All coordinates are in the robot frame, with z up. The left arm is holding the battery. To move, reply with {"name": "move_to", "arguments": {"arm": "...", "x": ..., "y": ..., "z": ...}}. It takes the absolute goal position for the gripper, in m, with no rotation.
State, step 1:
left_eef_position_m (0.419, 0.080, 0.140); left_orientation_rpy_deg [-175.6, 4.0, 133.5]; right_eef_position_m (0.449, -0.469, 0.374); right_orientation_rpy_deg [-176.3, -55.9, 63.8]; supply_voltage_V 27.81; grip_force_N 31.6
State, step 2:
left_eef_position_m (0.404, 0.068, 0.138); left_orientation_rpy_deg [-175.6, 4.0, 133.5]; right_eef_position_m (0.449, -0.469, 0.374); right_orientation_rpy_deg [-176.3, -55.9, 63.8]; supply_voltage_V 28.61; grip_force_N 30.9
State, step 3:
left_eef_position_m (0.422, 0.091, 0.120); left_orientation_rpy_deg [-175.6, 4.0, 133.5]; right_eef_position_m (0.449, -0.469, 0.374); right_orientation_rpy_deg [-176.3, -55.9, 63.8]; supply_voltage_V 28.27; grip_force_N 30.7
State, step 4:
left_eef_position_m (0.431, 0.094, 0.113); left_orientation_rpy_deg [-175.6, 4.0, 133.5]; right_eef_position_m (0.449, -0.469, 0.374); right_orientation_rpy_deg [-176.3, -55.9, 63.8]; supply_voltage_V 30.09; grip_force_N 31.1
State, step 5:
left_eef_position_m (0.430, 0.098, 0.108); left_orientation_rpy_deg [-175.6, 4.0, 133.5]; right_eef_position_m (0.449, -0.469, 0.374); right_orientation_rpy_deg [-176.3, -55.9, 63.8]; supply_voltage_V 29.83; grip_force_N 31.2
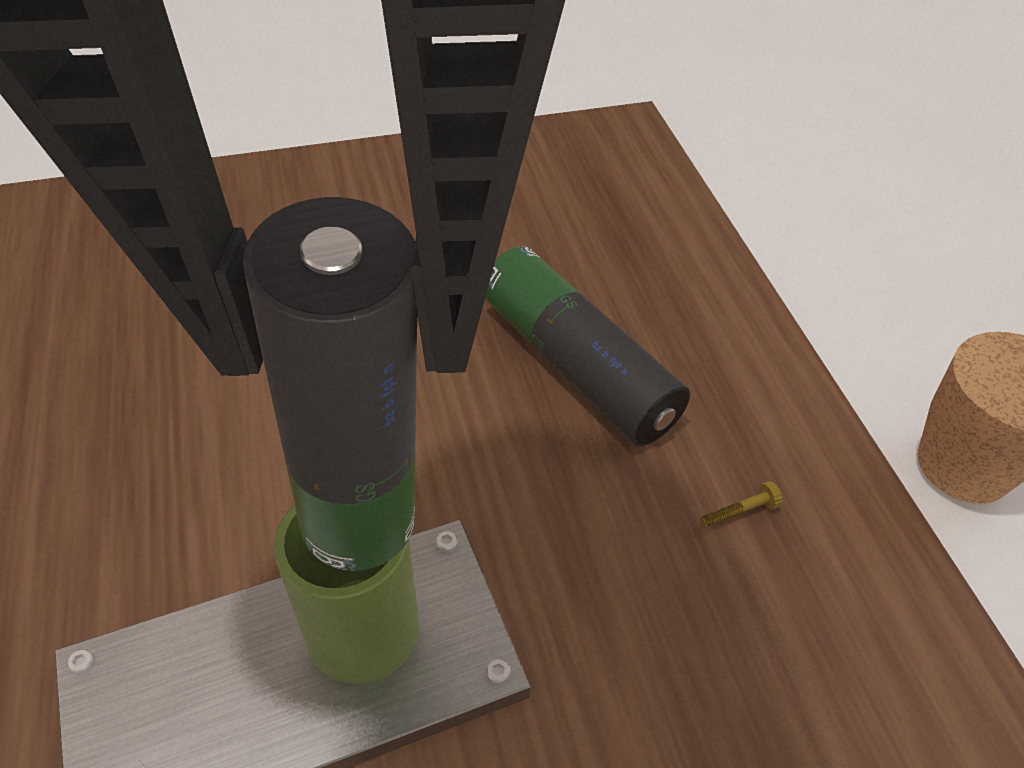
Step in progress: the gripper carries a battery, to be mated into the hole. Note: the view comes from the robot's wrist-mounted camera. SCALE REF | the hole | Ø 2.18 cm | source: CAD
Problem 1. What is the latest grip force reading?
31.2 N
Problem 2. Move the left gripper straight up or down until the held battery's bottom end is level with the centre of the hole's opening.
{"name": "move_to", "arguments": {"arm": "left", "x": 0.430, "y": 0.098, "z": 0.099}}
